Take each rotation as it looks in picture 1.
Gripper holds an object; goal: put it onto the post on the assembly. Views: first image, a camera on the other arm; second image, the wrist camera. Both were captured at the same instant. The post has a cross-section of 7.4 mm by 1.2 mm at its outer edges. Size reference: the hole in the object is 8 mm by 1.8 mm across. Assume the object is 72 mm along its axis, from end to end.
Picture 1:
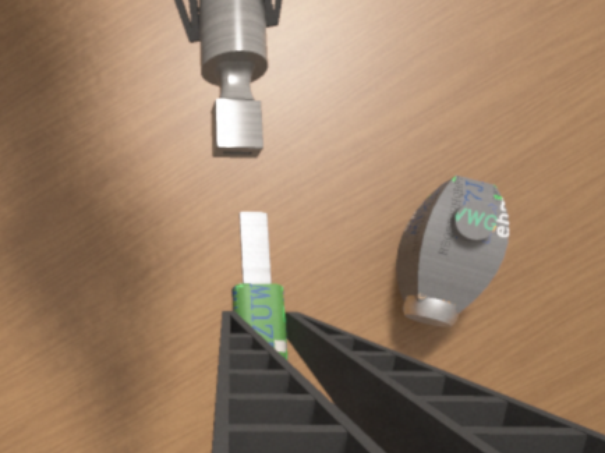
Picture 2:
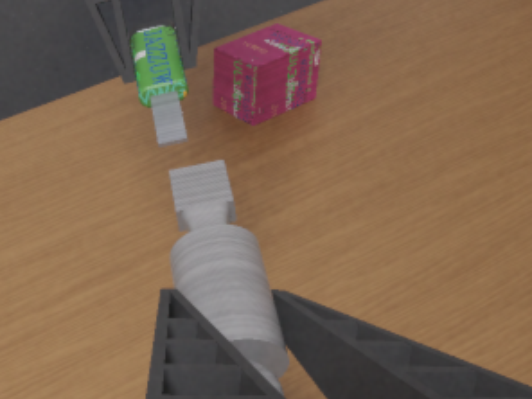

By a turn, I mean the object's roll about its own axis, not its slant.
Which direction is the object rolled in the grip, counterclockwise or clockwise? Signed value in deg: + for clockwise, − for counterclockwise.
18
